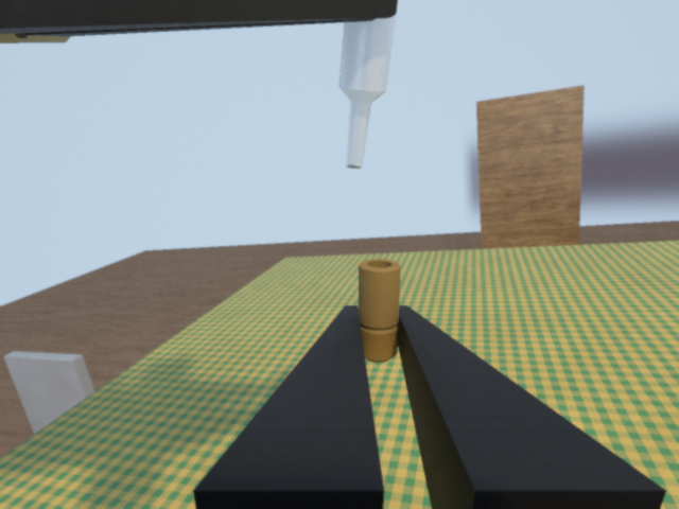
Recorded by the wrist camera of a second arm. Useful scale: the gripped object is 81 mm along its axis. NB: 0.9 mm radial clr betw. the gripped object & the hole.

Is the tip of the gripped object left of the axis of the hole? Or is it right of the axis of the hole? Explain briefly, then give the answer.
Tip at (353, 166), hole at (379, 264)
Gap along the axis ≈ 26.8 mm
Pushed straight in, it lands at (353, 265)
Its miss has a component of 26.5 px left
Scale that way ≈ 3.58 px/mm
Offset = 26.5 / 3.58 = 7.4 mm
Final answer: left
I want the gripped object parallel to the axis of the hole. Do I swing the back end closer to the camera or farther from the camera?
farther
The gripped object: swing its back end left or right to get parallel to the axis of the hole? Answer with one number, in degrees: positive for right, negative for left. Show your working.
Tip at (353, 166)
30 mm back along its center line: (368, 36)
If it were straight, that would be at (354, 38)
The difference has a component of 13.9 px right
At about 4.27 px/mm, that's 13.9 / 4.27 = 3.3 mm
Its back end leans asin(3.3 / 30) = 6° that way, so its tip points left
Final answer: -6
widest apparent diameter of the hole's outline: 24 px
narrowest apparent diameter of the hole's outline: 7 px
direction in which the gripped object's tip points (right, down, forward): [-0.09, 0.89, 0.44]
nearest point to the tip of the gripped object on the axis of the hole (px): (382, 166)
